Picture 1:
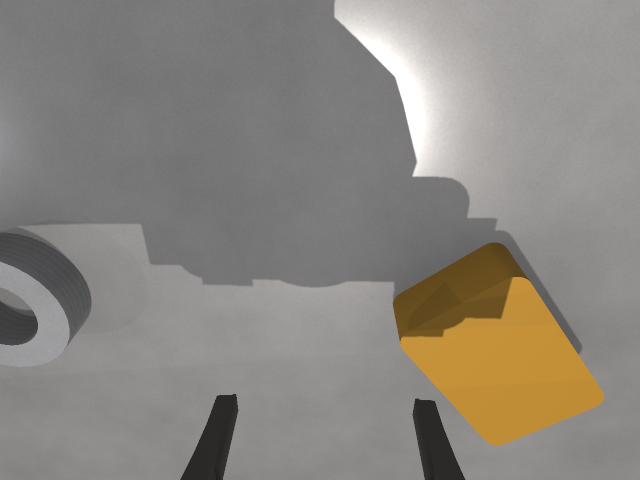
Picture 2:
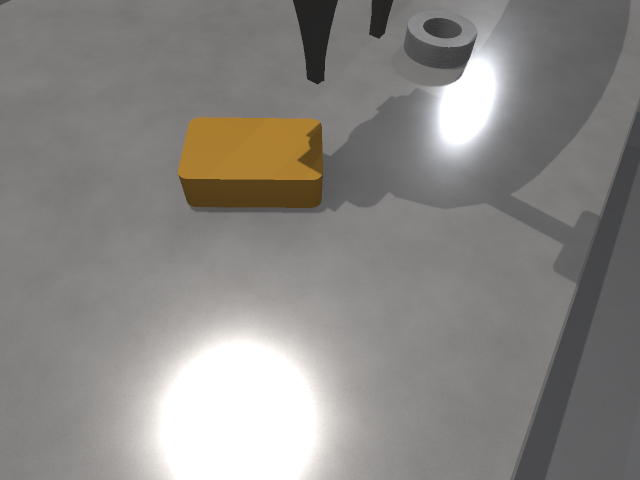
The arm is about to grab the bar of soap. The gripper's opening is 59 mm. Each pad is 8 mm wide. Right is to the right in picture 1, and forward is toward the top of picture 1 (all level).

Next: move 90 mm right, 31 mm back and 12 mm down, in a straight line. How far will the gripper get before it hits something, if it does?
All the way

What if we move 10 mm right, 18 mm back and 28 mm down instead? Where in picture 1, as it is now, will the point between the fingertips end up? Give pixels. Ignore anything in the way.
(350, 377)

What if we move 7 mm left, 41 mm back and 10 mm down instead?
(307, 452)

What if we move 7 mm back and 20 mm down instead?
(325, 373)

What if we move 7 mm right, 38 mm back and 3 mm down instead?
(344, 466)
